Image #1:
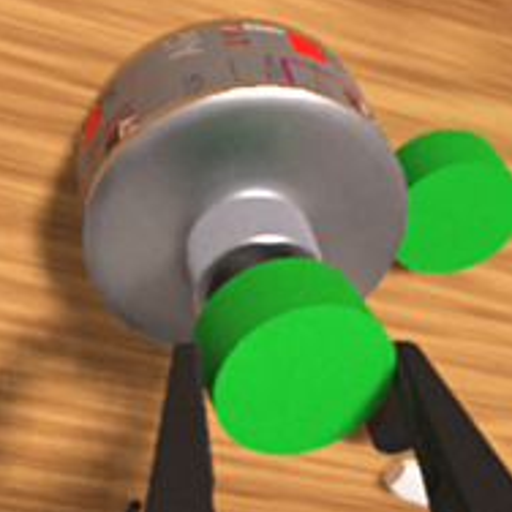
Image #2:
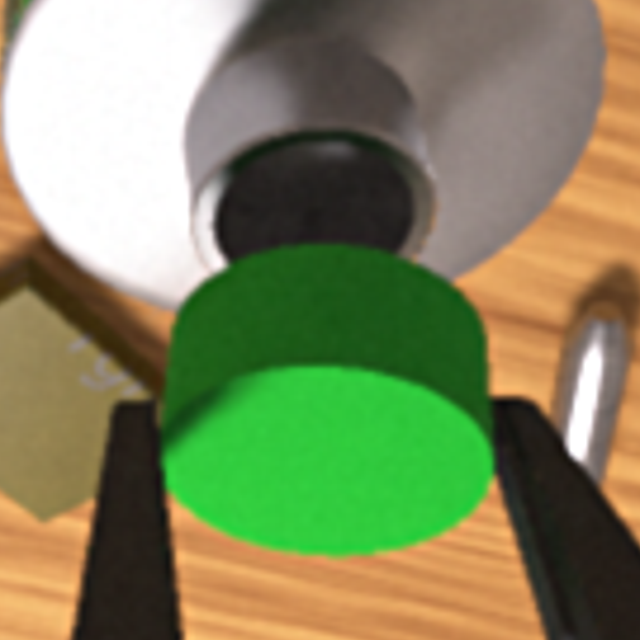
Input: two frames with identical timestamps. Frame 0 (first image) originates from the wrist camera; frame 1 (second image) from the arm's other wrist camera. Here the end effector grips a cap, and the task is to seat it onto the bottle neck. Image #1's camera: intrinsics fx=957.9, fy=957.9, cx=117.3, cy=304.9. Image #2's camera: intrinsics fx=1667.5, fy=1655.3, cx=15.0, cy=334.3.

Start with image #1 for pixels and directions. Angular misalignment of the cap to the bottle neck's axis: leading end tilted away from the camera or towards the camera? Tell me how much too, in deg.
away, 3.9°
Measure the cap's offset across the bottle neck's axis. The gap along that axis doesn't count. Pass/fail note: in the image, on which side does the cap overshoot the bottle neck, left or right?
Right
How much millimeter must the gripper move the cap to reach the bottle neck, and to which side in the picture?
1 mm to the left
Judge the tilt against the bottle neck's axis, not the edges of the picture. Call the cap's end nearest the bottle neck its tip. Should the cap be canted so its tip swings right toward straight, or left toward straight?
Right
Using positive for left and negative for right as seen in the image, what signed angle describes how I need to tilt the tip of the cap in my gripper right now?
-8.3°
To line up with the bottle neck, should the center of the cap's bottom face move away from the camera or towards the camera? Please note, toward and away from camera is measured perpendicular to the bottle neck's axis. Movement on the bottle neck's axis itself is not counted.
away
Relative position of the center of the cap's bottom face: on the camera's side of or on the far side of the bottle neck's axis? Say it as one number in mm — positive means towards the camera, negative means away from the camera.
3
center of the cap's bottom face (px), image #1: (276, 332)
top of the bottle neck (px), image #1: (260, 292)
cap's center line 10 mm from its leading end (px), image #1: (295, 366)
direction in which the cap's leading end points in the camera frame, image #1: [-0.18, -0.55, 0.82]
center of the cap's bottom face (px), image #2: (326, 347)
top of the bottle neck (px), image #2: (313, 221)
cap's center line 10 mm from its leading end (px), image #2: (323, 428)
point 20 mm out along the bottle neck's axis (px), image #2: (333, 357)
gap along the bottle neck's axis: 15 mm
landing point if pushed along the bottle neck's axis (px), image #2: (311, 245)
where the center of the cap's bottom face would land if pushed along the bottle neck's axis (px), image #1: (261, 278)
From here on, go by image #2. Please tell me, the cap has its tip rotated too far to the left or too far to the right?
Too far to the right.
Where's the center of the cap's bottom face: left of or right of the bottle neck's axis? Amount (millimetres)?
left, 1 mm
